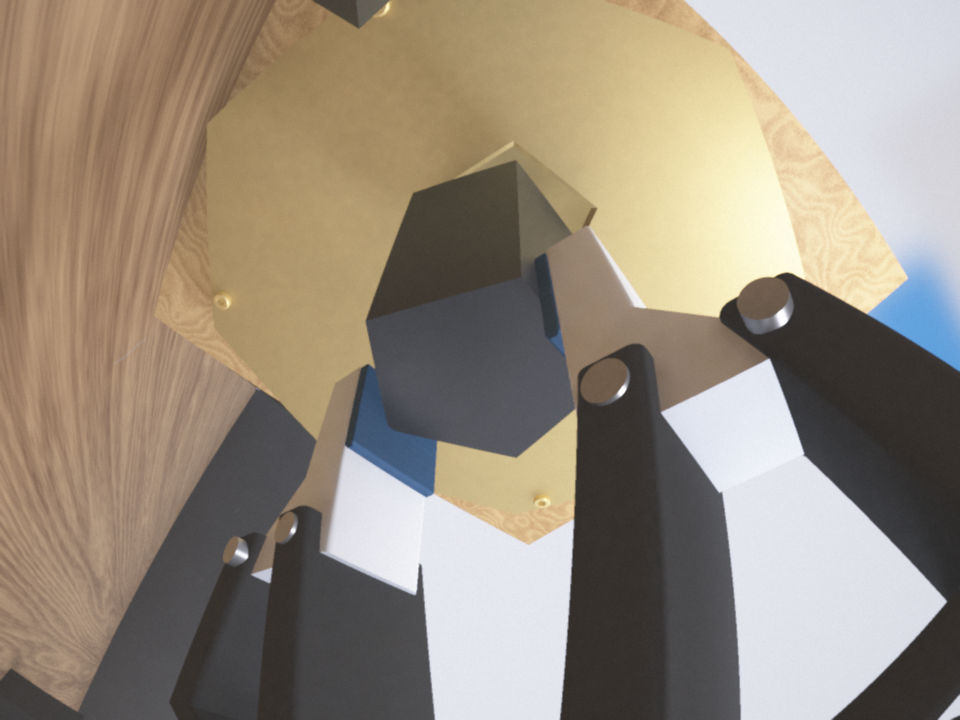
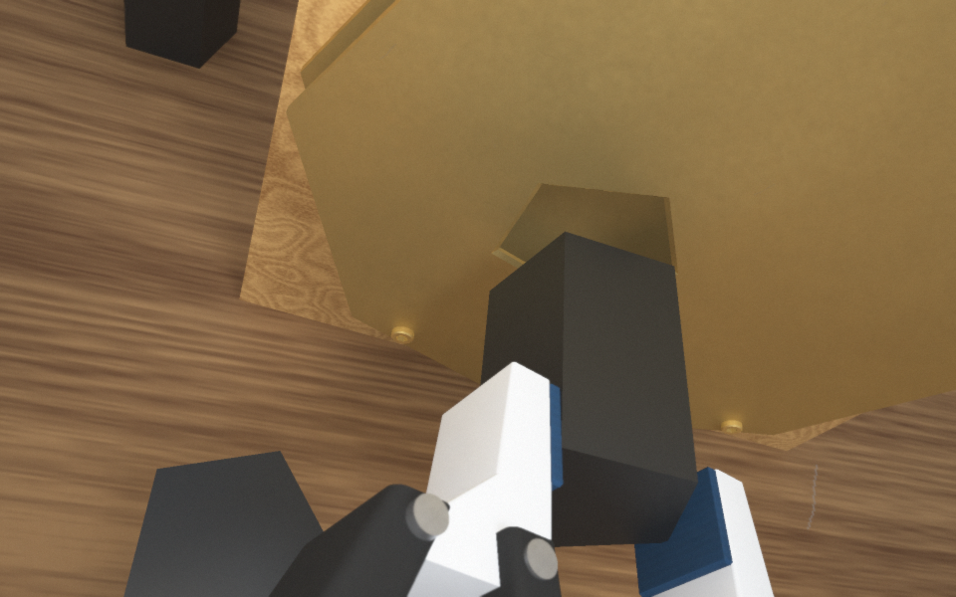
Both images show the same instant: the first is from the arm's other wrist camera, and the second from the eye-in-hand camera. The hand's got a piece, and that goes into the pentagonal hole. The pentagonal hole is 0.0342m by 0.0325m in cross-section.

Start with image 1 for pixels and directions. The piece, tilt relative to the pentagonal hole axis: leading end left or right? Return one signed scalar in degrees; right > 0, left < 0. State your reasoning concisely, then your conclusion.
Leading end at [488, 238]
30 mm back along its center line: [482, 330]
If it were straight, that would be at [461, 320]
The difference has a component of 22.7 px right
At about 6.52 px/mm, that's 22.7 / 6.52 = 3.5 mm
Its rear end leans asin(3.5 / 30) = 7° that way, so its leading end points left
Final answer: -7
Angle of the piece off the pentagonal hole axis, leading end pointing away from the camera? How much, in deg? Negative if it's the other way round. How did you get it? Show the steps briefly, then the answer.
If it were straight, the piece would be seen about 26° from end-on
It's seen about 28° from end-on
Its rear end leans 28 - 26 = 2° farther from the camera, so its leading end points closer to the camera
Final answer: -2
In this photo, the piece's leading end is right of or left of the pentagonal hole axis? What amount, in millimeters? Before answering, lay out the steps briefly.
Leading end at [488, 238], pentagonal hole at [510, 226]
Gap along the axis ≈ 9.6 mm
Pushed straight in, it lands at [494, 220]
Its miss has a component of 17.0 px left
Scale that way ≈ 4.63 px/mm
Offset = 17.0 / 4.63 = 3.7 mm
Final answer: Left, 3.7 mm
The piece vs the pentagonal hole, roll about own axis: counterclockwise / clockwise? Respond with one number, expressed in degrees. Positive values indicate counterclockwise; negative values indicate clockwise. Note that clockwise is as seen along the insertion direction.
-16
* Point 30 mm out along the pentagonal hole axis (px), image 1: [492, 296]
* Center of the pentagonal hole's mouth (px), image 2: [589, 245]
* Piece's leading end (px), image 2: [584, 298]
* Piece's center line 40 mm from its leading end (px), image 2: [586, 497]
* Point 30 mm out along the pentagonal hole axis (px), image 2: [583, 386]
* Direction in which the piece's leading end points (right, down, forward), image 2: [0.08, -0.76, 0.65]
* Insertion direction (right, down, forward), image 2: [0.11, -0.83, 0.55]
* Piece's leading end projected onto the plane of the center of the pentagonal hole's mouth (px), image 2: [586, 256]
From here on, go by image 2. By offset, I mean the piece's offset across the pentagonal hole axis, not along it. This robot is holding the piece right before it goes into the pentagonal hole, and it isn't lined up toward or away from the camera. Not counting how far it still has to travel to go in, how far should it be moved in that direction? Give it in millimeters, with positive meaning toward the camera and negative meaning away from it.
+3.7 mm
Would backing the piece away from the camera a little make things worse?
Yes
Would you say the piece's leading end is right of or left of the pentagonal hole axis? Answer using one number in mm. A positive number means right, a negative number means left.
-0.4
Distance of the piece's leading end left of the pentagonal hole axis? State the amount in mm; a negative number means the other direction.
0.4
